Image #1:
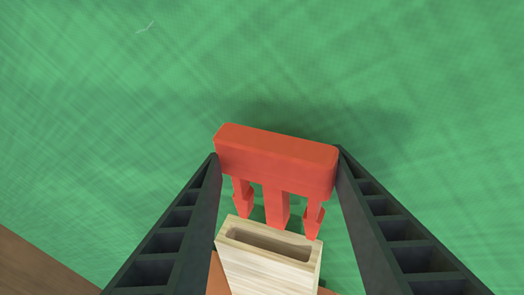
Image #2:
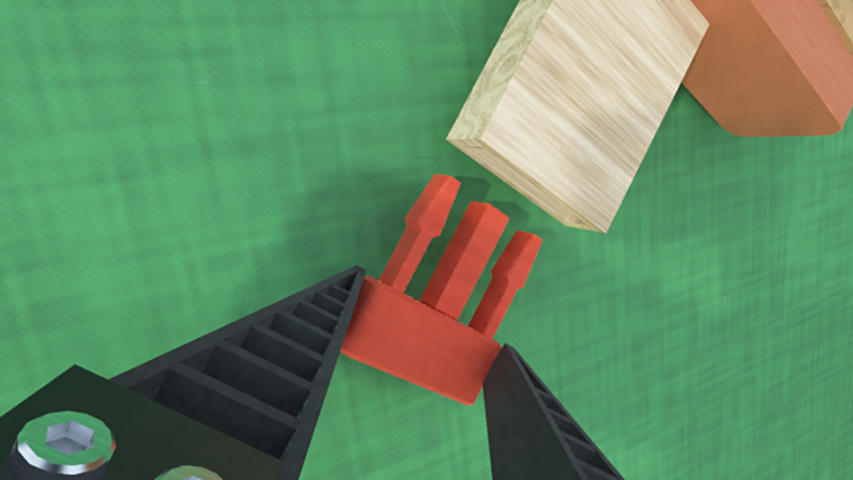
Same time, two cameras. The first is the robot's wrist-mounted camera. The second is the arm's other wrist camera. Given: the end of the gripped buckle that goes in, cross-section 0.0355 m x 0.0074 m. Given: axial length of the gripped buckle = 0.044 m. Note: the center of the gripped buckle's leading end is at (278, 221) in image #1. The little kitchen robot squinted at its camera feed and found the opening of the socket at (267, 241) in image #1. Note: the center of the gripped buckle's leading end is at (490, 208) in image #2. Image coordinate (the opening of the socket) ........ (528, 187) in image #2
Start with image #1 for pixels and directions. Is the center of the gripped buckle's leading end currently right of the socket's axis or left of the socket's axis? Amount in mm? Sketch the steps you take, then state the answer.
Leading end at (278, 221), socket at (267, 241)
Gap along the axis ≈ 7.8 mm
Pushed straight in, it lands at (279, 231)
Its miss has a component of 12.2 px right
Scale that way ≈ 2.41 px/mm
Offset = 12.2 / 2.41 = 5.1 mm
So: right, 5.1 mm
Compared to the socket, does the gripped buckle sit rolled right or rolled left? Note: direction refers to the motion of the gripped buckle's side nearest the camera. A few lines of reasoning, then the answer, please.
Across its leading end, its midline runs from (242, 210) to (317, 233)
Matched to the socket, that would run from (242, 210) to (317, 232)
So it's rolled about 2° left
So: left
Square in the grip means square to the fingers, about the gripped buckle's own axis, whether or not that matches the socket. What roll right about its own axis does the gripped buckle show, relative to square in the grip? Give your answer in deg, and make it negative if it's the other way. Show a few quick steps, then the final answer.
Across its leading end, its midline runs from (242, 210) to (317, 233)
Square in the fingers, that would run from (238, 223) to (318, 219)
So it's rolled about 24° left
So: -24
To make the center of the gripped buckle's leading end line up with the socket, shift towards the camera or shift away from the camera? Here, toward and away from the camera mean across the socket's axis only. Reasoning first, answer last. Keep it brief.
Image #1: leading end at (278, 221), socket at (267, 241)
Image #2: leading end at (490, 208), socket at (528, 187)
Let g be the gap along the axis, d the offset away from image #1's camera, and s the offset to the right in image #1
s ≈ 5.1 mm
In image #1 it looks 7.1 mm out along the axis: 0.49 g + 0.87 d - 0.03 s = 7.1
In image #2 it looks 8.3 mm out along the axis: 0.97 g + 0.25 d - 0.05 s = 8.3
Solving: g = 7.8 mm, d = 3.9 mm
So: towards
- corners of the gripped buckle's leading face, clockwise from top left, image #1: (246, 203), (319, 225), (314, 241), (238, 217)
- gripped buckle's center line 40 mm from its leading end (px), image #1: (273, 151)
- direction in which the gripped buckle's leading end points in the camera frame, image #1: [0.07, 0.70, 0.71]
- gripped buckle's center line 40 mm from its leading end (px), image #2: (412, 359)
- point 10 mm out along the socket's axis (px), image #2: (509, 225)
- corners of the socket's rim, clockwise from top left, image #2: (463, 146), (482, 146), (588, 225), (565, 221)
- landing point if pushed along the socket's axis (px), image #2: (505, 179)
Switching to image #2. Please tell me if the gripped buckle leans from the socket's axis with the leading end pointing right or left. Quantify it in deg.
0°
